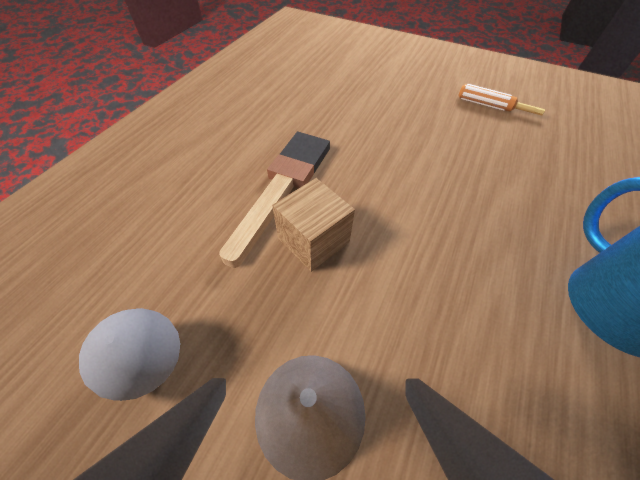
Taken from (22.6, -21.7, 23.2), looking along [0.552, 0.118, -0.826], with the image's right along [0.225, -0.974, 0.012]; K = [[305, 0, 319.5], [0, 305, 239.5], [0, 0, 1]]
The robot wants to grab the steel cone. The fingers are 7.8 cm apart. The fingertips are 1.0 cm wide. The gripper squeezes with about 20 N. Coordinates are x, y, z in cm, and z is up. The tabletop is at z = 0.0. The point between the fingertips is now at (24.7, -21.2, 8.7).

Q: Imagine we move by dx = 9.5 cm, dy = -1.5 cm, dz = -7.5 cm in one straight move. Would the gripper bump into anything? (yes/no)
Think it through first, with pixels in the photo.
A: Path of the gripper's tip: (316, 387) to (361, 280)
Height above the table: 8.7 cm to 1.2 cm
Nothing is in the way.
Answer: no
